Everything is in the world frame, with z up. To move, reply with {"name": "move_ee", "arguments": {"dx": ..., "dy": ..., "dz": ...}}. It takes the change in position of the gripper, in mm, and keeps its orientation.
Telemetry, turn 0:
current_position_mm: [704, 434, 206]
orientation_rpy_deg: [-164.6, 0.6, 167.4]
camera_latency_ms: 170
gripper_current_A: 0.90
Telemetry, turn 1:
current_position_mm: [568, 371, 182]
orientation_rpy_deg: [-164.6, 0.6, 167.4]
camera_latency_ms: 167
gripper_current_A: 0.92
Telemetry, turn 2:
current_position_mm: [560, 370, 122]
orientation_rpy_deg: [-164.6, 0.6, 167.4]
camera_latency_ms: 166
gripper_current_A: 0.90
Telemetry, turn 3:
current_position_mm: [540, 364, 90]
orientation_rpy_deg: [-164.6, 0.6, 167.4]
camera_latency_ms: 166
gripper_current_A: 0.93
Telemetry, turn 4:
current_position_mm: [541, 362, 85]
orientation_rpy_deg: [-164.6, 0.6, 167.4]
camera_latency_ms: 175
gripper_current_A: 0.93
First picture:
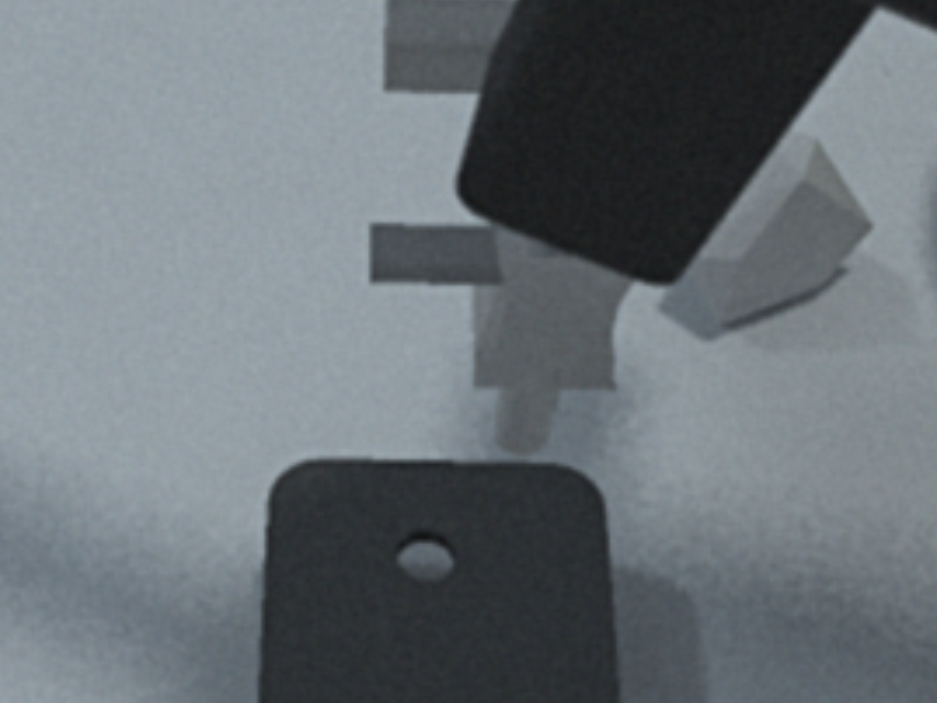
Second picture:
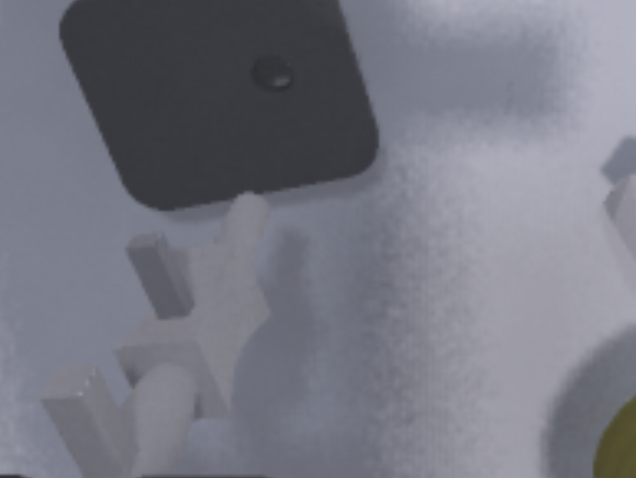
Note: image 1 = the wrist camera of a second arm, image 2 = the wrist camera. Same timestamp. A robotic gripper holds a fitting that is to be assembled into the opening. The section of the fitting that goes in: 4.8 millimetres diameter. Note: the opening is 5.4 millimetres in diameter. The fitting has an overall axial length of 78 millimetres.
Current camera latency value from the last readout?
175 ms
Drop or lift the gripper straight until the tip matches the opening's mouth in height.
{"name": "move_ee", "arguments": {"dx": 0, "dy": 0, "dz": -22}}
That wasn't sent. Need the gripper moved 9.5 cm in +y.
{"name": "move_ee", "arguments": {"dx": 0, "dy": 95, "dz": 0}}
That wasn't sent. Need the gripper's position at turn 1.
[568, 371, 182]
